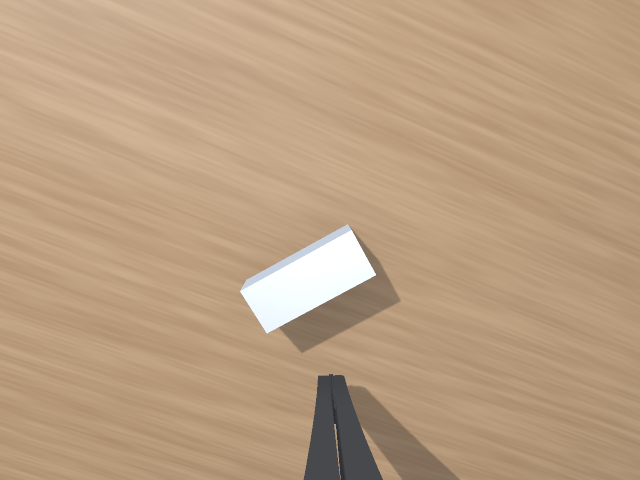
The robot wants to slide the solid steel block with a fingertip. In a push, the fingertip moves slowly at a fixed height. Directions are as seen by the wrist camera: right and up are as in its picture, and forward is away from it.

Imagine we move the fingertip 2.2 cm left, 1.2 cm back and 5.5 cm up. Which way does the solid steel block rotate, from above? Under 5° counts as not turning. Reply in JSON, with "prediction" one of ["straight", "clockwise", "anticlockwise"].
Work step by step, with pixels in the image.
The push goes from [330, 381] to [283, 267].
In the image, it goes mostly up.
The center of mass is at [308, 277].
The push's line passes left of the center of mass.
Pushing up, left of the center of mass, turns it clockwise.
Answer: {"prediction": "clockwise"}
